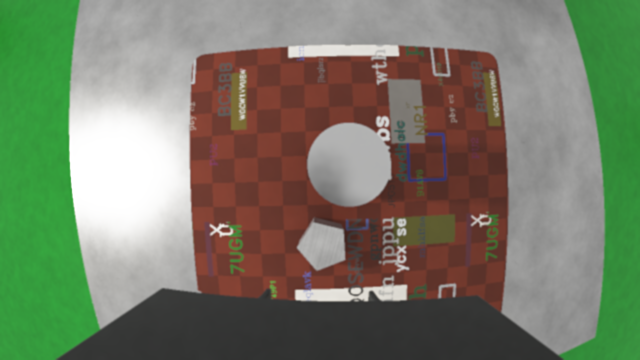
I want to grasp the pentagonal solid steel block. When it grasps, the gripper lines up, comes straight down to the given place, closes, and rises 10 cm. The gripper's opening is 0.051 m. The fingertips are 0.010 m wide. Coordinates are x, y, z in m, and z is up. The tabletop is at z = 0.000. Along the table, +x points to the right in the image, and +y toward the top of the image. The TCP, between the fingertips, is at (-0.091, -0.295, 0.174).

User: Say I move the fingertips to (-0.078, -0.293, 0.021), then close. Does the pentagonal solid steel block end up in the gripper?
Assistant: No
